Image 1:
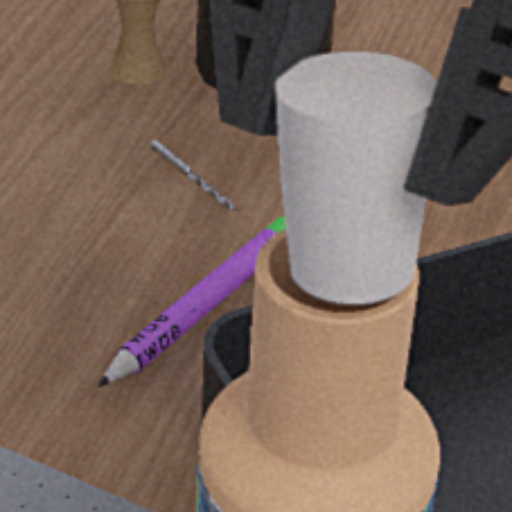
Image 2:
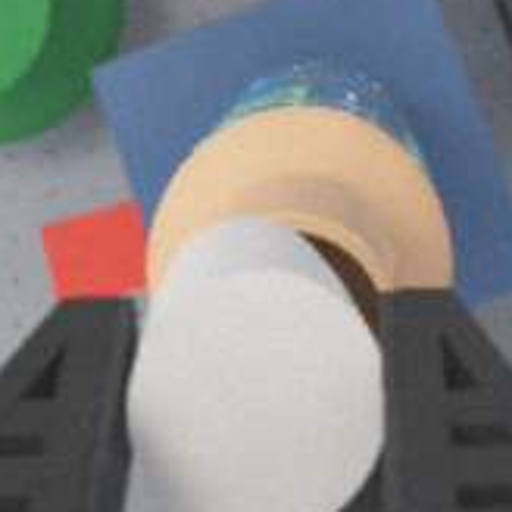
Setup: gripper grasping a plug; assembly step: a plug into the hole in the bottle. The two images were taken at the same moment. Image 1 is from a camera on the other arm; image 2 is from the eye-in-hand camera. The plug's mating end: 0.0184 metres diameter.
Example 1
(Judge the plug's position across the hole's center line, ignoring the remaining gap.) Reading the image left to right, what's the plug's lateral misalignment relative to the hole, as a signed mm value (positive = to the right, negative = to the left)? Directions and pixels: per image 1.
+2.0 mm

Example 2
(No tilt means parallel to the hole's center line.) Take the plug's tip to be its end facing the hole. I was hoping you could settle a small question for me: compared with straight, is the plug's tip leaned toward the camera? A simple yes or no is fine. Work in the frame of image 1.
Yes

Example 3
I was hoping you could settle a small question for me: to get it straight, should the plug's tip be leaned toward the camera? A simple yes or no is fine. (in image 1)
No

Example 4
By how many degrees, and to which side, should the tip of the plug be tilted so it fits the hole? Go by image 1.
4° to the left

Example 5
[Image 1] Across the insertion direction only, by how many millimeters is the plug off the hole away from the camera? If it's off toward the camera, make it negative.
-4.5 mm

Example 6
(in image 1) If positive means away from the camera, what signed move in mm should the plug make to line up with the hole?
+4.5 mm

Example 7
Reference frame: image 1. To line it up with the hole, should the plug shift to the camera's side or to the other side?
the other side
